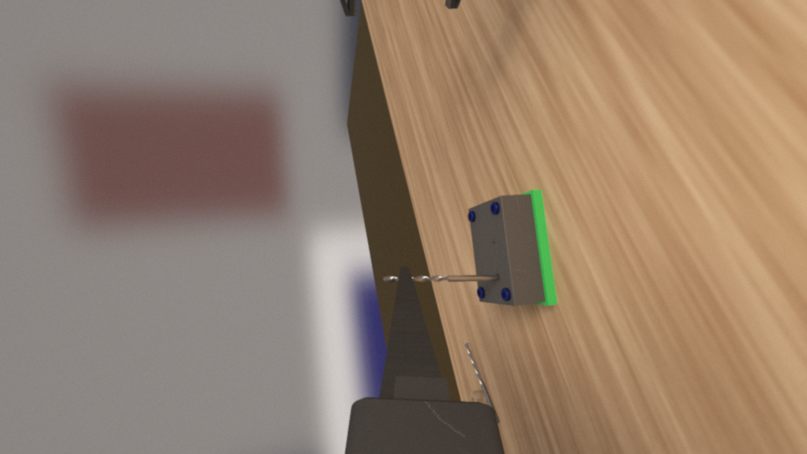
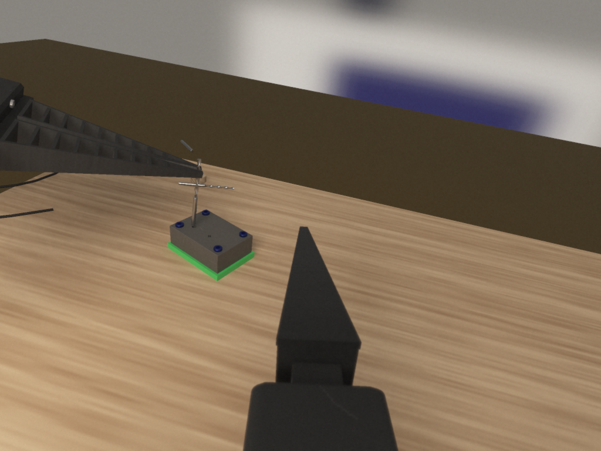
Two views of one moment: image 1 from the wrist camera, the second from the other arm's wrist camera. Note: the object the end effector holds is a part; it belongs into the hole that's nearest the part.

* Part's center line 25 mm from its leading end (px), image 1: (450, 278)
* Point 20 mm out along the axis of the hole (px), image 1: (462, 281)

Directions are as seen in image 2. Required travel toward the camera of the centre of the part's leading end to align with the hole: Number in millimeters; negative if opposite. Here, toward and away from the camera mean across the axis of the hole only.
0
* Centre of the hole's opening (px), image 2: (194, 226)

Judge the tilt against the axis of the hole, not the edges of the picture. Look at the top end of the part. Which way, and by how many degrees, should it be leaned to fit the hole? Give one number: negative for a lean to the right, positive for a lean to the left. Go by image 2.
+5°

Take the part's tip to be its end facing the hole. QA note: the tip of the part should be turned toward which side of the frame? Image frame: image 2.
Right
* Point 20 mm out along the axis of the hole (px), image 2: (193, 205)
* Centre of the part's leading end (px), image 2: (193, 225)
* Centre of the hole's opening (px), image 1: (498, 276)
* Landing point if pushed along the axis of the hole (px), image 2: (193, 226)
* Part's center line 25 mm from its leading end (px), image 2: (195, 199)

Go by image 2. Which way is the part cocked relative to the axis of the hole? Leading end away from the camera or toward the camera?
Away

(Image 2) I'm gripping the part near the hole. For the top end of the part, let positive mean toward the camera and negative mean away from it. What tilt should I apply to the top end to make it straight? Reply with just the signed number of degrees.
-3
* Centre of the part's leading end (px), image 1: (496, 278)
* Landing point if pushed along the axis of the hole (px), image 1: (498, 277)
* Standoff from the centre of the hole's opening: 1 mm

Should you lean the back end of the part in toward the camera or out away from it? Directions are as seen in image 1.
toward

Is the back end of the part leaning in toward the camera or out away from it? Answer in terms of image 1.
away
